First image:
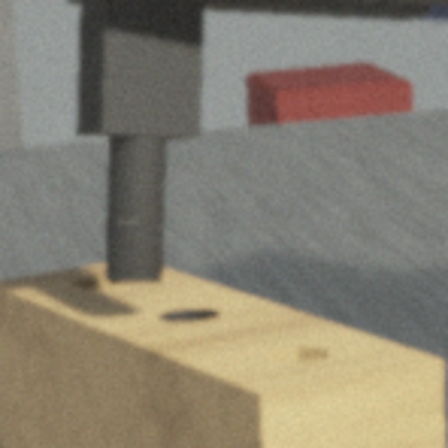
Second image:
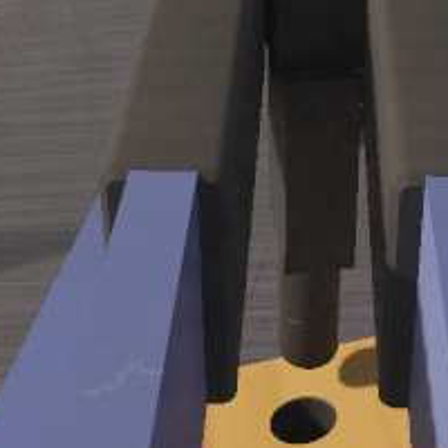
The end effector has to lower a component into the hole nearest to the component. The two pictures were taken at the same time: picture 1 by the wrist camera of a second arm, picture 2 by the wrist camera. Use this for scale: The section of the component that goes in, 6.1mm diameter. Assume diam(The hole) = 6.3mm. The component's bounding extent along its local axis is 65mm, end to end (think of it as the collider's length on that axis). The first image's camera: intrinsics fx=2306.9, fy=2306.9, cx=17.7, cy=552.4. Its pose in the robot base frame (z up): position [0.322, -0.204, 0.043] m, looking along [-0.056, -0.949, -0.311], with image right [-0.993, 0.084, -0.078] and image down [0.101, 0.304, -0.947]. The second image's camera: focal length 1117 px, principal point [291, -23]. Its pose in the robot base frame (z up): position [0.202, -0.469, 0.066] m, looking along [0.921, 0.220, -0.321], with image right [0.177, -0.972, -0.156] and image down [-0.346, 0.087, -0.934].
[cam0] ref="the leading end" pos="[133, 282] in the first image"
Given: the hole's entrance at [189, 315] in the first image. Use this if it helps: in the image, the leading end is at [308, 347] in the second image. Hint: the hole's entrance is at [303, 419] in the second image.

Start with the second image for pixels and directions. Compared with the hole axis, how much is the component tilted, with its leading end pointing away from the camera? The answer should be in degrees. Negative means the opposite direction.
10
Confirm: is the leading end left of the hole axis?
No
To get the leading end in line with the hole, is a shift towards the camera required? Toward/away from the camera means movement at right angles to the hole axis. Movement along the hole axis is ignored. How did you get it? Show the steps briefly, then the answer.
The second image: leading end at [308, 347], hole at [303, 419]
The first image: leading end at [133, 282], hole at [189, 315]
Let g be the gap along the axis, d the offset away from the second image's camera, and s the offset to the right in the second image
s ≈ 1.8 mm
In the second image it looks 6.6 mm out along the axis: 0.77 g + 0.64 d - 0.01 s = 6.6
In the first image it looks 3.8 mm out along the axis: 0.98 g - 0.09 d + 0.2 s = 3.8
Solving: g = 4.0 mm, d = 5.5 mm
Final answer: Yes
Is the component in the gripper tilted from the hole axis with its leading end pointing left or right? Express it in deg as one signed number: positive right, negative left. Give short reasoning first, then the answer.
Leading end at [308, 347]
30 mm back along its center line: [311, 100]
If it were straight, that would be at [259, 80]
The difference has a component of 46.7 px right
At about 10.97 px/mm, that's 46.7 / 10.97 = 4.3 mm
Its rear end leans asin(4.3 / 30) = 8° that way, so its leading end points left
Final answer: -8
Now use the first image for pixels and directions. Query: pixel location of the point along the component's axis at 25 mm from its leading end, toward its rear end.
[141, 40]
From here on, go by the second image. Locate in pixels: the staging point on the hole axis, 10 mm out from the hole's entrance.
[287, 335]
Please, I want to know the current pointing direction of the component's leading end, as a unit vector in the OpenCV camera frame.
[0.00, 0.89, 0.46]
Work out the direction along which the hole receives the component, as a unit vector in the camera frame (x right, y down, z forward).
[0.16, 0.93, 0.32]
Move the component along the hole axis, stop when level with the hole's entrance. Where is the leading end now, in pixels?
[314, 380]
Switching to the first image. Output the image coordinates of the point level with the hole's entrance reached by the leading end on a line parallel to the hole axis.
[135, 320]
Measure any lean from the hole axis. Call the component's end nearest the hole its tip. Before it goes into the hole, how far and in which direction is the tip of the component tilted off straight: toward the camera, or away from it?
11° toward the camera
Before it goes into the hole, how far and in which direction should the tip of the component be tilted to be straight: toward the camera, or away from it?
11° away from the camera
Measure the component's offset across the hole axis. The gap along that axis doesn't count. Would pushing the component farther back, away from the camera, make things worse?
No
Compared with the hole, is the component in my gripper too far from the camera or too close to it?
It's too close to the camera.
